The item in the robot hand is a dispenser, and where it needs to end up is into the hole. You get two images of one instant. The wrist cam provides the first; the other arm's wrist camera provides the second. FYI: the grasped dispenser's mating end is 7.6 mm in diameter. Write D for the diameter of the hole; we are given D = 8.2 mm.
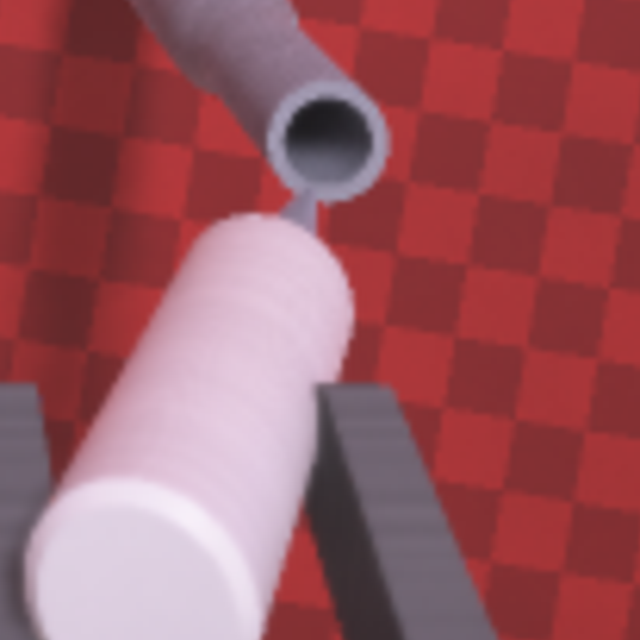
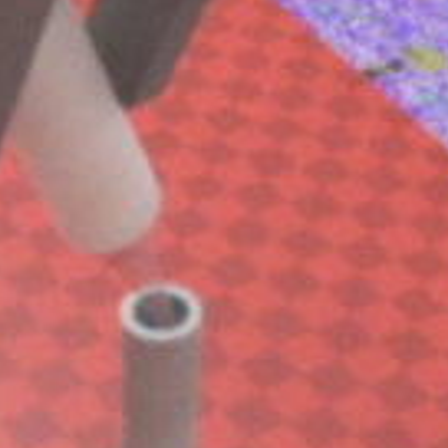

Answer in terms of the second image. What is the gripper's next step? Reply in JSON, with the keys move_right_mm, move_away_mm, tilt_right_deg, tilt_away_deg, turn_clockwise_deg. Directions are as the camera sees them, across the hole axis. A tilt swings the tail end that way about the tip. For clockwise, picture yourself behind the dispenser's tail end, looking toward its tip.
{"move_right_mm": -1.3, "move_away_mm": 4.7, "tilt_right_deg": 17, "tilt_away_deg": 14, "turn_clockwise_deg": 0}
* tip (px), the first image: x=309, y=195
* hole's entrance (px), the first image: x=328, y=142
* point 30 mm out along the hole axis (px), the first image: x=434, y=265
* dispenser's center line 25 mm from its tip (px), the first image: x=269, y=289
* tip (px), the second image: x=169, y=327
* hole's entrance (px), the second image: x=161, y=311
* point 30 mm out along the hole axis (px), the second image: x=165, y=137
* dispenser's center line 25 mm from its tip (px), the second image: x=114, y=220
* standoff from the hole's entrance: 1 mm
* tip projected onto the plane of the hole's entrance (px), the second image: x=169, y=335
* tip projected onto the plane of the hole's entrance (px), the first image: x=305, y=190
